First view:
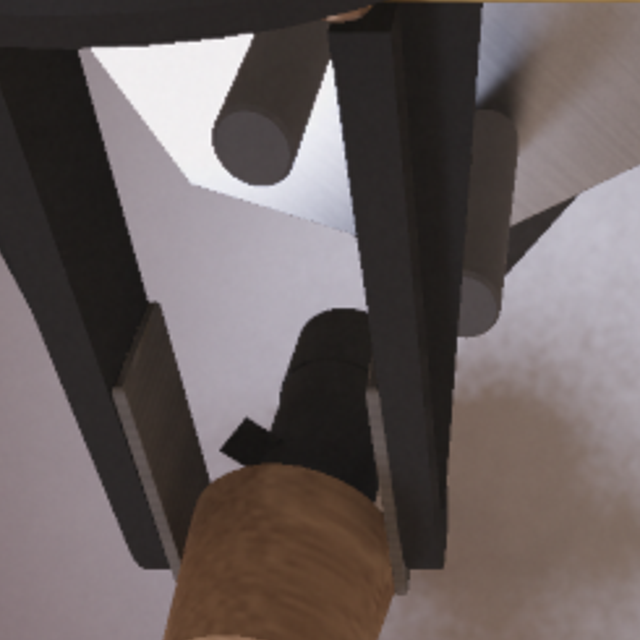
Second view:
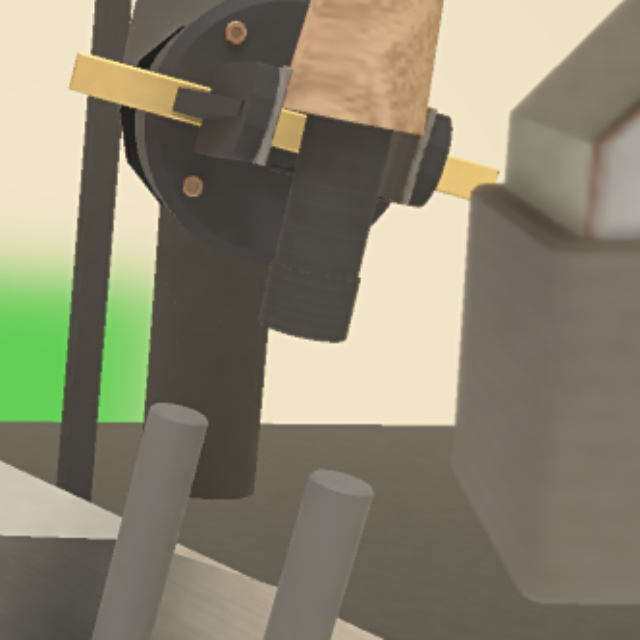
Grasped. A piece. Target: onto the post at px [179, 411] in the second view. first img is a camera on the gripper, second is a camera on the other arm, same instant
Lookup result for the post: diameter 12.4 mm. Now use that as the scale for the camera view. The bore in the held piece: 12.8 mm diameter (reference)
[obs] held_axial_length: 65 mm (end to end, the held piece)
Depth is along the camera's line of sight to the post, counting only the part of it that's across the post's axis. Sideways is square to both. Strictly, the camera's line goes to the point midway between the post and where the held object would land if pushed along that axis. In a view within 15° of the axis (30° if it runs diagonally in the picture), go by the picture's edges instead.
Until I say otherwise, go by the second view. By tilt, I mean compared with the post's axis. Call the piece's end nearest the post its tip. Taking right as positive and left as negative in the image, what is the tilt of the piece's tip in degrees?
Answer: 2°

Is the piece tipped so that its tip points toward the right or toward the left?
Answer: Its tip points toward the right.

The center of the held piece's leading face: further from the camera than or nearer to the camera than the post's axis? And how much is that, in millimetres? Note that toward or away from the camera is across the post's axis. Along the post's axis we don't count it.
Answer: nearer, 15.4 mm

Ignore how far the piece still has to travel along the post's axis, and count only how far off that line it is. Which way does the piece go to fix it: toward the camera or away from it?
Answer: Away from the camera, 15.4 mm.

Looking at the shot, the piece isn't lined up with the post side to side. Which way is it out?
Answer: Right

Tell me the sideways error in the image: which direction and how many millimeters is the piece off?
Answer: Right, 19.1 mm

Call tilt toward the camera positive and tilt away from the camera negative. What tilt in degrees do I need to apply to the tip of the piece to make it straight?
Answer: +2°

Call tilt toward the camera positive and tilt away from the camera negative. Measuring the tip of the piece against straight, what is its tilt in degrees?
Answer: -2°
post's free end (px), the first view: (252, 148)
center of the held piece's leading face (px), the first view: (355, 357)
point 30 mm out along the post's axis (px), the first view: (209, 256)
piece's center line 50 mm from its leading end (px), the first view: (280, 605)
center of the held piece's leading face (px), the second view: (302, 330)
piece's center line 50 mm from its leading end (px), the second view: (363, 63)
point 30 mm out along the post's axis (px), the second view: (216, 271)
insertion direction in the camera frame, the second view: [-0.23, 0.95, 0.20]
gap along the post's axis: 24.9 mm
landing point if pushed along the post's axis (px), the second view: (268, 454)
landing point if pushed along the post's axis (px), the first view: (376, 266)
